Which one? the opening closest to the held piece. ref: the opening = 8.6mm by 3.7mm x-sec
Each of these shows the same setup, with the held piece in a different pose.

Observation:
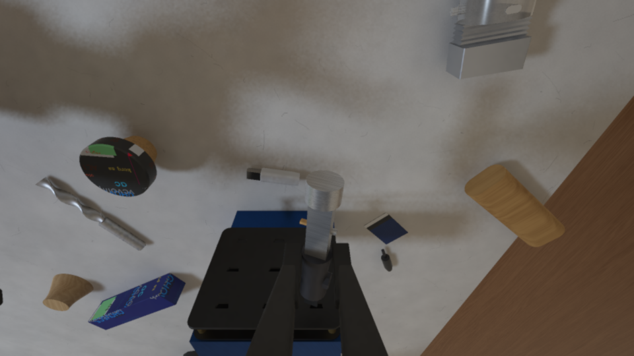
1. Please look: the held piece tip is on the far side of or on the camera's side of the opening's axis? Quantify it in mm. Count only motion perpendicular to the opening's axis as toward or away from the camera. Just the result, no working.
3.8 mm to the camera's side

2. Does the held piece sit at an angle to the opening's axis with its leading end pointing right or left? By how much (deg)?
4° left

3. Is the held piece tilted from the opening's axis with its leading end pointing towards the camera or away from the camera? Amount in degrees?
3° towards
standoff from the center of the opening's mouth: 11.0 mm

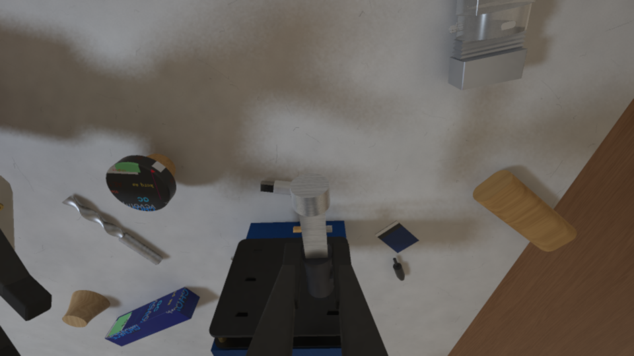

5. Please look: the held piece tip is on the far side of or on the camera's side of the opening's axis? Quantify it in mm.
1.3 mm to the camera's side

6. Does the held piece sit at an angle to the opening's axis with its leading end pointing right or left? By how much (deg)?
2° right

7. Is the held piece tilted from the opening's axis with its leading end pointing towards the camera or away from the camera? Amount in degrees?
4° away
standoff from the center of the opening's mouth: 18.2 mm
